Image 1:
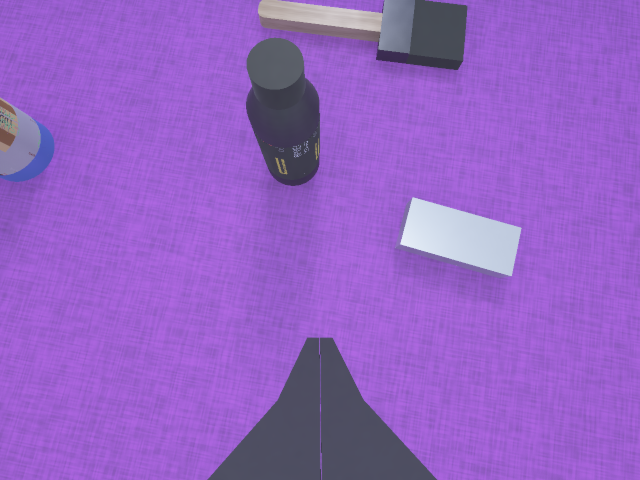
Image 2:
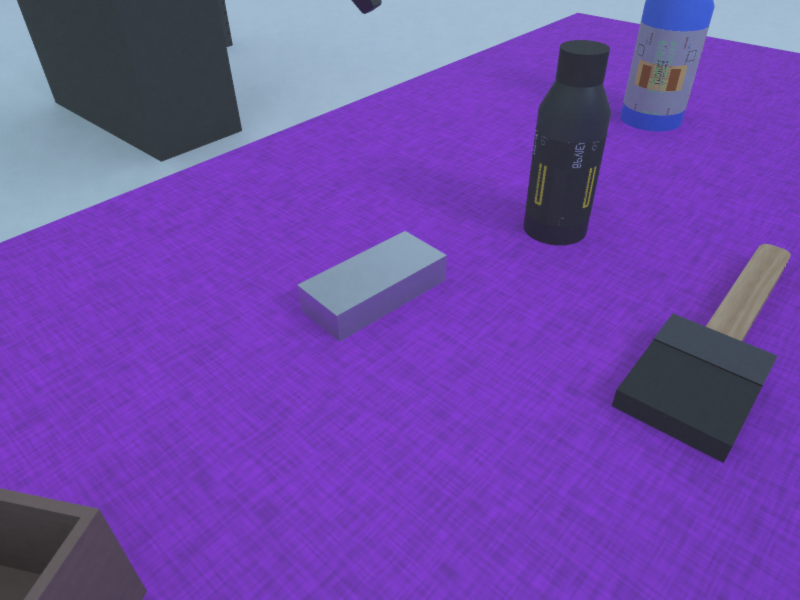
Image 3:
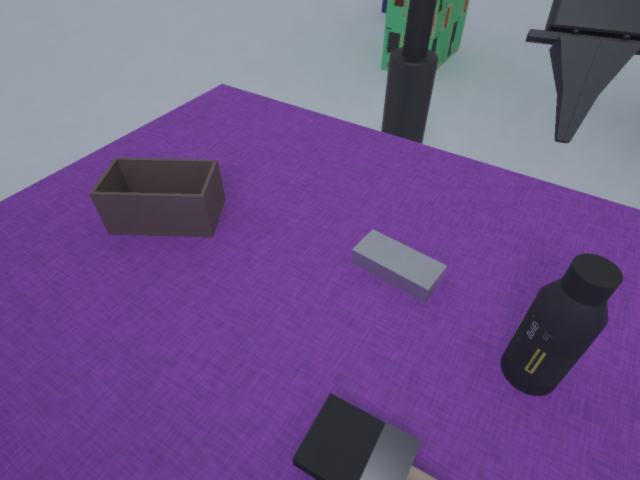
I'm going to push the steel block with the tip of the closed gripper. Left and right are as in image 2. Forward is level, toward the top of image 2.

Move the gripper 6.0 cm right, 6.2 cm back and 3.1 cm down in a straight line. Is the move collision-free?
Yes.
